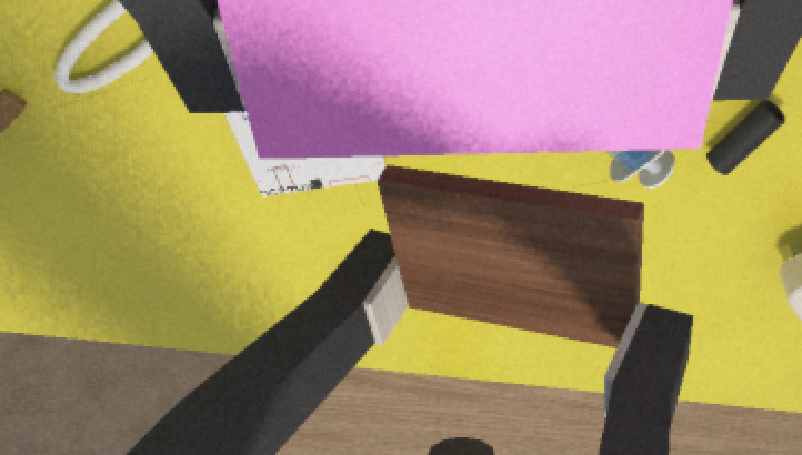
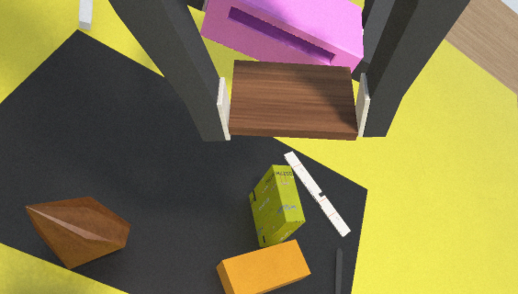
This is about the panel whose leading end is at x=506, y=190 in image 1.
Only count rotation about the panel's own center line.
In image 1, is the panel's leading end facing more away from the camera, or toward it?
toward
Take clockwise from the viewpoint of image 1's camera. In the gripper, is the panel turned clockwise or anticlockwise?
anticlockwise
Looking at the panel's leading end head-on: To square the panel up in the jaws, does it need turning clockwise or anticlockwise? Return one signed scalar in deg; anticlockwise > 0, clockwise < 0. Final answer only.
-6
